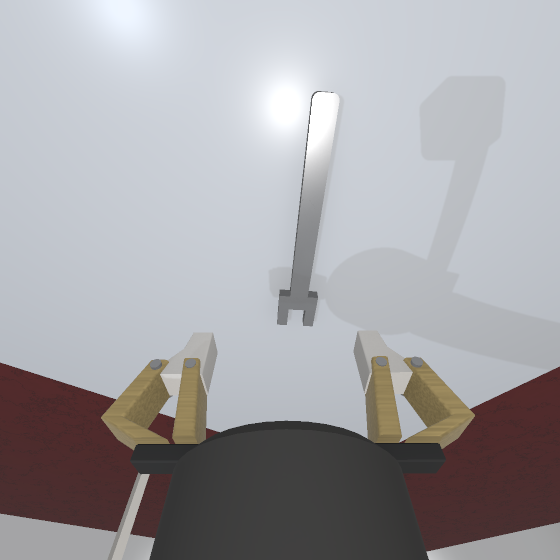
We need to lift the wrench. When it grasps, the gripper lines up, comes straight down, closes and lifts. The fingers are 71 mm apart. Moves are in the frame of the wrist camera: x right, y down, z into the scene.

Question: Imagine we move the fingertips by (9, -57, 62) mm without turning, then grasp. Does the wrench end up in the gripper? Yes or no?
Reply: Yes

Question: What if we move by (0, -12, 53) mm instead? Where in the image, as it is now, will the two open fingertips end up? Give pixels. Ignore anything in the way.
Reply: (232, 309) and (335, 308)

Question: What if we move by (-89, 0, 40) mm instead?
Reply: (93, 329) and (201, 328)

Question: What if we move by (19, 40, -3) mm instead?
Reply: (251, 424) and (394, 423)

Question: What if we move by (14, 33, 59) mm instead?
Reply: (253, 371) and (352, 370)
